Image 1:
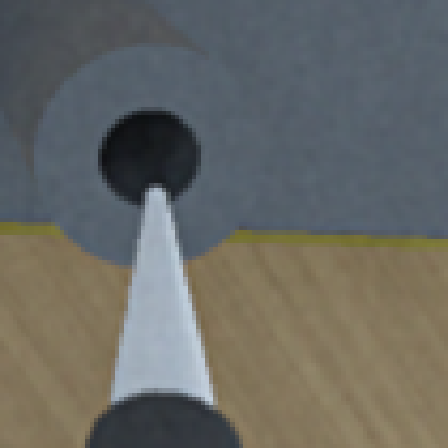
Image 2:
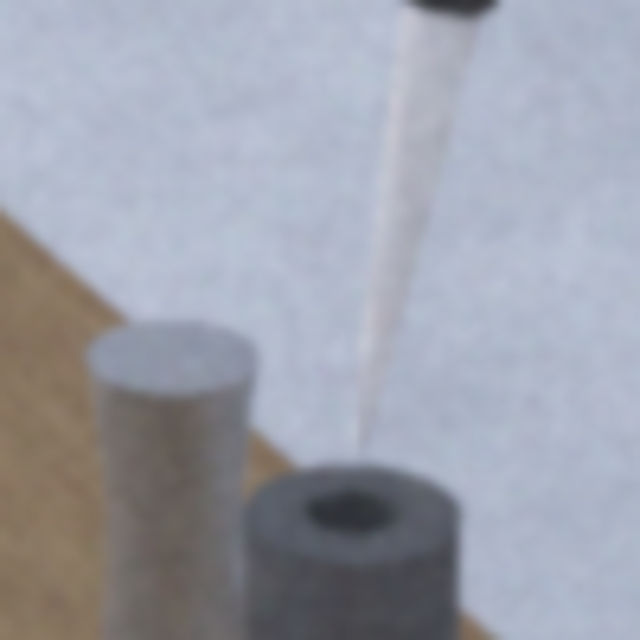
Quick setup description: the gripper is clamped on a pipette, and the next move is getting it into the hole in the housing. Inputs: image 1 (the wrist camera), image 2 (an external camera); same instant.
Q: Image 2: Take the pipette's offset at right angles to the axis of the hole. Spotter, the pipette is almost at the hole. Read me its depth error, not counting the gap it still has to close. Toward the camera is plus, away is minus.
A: -2.5 mm
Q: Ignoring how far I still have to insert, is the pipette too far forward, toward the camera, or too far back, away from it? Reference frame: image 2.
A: It's too far back.
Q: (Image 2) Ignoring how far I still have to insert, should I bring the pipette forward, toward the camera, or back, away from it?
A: I should bring it forward.
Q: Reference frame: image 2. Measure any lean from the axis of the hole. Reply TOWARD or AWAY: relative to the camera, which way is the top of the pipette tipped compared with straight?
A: AWAY
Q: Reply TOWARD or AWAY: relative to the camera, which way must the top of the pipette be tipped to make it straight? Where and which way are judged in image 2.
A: TOWARD
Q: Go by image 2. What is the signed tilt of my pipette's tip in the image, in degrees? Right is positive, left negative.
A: -9°
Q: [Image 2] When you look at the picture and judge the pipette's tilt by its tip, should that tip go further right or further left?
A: The tip should go further right.
